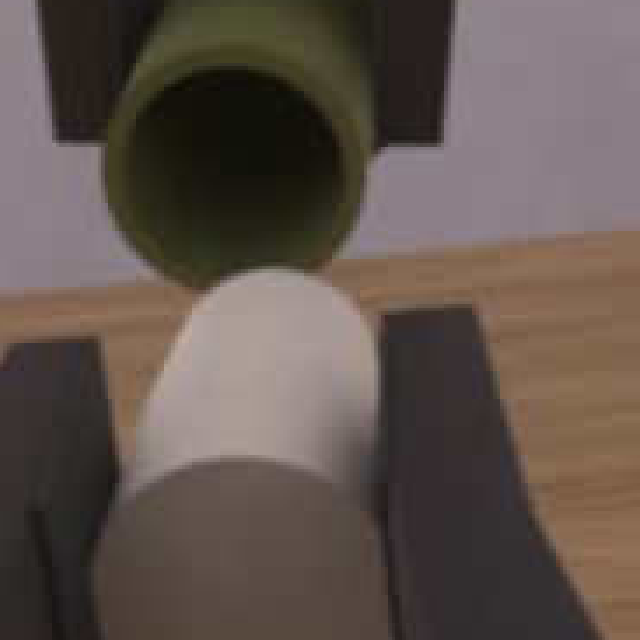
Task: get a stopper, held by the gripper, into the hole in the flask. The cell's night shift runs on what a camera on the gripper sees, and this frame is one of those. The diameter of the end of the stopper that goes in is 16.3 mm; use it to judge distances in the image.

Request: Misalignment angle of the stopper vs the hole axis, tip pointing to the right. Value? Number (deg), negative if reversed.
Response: -1.3
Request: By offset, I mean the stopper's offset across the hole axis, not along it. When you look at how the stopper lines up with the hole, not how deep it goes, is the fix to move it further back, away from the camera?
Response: No
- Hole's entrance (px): (233, 174)
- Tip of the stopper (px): (276, 361)
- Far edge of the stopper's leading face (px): (255, 446)
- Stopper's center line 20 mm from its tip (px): (258, 496)
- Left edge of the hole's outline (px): (123, 148)
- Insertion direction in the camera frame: [0.08, -0.37, 0.92]
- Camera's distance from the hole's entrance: 16.4 cm
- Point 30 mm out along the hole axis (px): (187, 330)
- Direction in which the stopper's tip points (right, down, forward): [0.05, -0.37, 0.93]
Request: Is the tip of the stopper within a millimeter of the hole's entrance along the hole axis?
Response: No
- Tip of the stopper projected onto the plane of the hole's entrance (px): (295, 259)
